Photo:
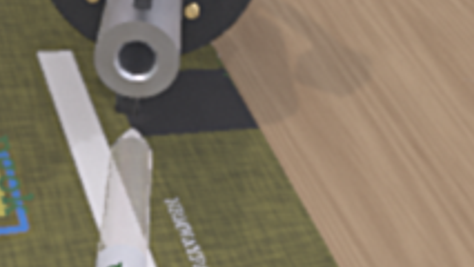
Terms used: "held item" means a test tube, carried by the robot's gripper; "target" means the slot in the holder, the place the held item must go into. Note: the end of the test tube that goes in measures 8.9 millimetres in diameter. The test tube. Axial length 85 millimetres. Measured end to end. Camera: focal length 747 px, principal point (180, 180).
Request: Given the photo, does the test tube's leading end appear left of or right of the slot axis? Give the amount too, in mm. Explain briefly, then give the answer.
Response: Leading end at (132, 133), slot at (136, 60)
Gap along the axis ≈ 24.2 mm
Pushed straight in, it lands at (139, 80)
Its miss has a component of 5.0 px right
Scale that way ≈ 4.04 px/mm
Offset = 5.0 / 4.04 = 1.2 mm
=> Right, 1.2 mm
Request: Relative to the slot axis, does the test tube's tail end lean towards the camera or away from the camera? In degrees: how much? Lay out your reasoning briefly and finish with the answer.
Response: If it were straight, the test tube would be seen about 33° from end-on
It's seen about 34° from end-on
Its tail end leans 34 - 33 = 1° away from the camera, so its leading end points towards the camera
=> Away, 1°
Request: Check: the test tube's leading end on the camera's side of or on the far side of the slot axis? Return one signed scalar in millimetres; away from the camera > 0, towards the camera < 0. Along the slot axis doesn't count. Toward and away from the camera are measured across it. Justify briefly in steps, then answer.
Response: Leading end at (132, 133), slot at (136, 60)
Gap along the axis ≈ 24.2 mm
Pushed straight in, it lands at (139, 80)
Its miss has a component of 19.7 px away from the camera
Scale that way ≈ 3.57 px/mm
Offset = 19.7 / 3.57 = 5.5 mm
=> 5.5
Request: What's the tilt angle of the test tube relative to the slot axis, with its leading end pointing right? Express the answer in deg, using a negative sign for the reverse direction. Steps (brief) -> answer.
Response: Leading end at (132, 133)
30 mm back along its center line: (125, 219)
If it were straight, that would be at (121, 218)
The difference has a component of 3.9 px right
At about 5.21 px/mm, that's 3.9 / 5.21 = 0.7 mm
Its tail end leans asin(0.7 / 30) = 1° that way, so its leading end points left
=> -1
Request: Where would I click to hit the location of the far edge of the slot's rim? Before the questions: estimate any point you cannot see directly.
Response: (134, 77)
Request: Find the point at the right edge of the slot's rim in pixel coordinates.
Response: (155, 63)
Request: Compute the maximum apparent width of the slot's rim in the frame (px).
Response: 39 px
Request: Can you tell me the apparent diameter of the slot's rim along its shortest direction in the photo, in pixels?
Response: 34 px
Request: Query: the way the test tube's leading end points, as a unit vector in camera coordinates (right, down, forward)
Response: [-0.01, -0.60, 0.80]
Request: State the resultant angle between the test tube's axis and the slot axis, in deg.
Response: 1°
